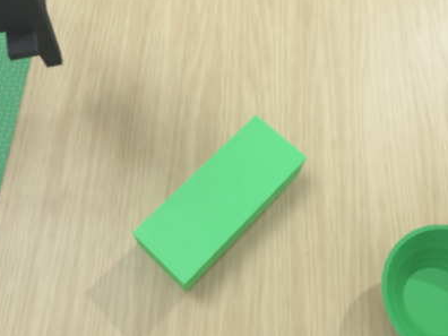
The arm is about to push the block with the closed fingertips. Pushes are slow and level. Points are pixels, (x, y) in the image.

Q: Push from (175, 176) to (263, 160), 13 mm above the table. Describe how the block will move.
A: It slides, and turns clockwise by about 20° (seen from above).
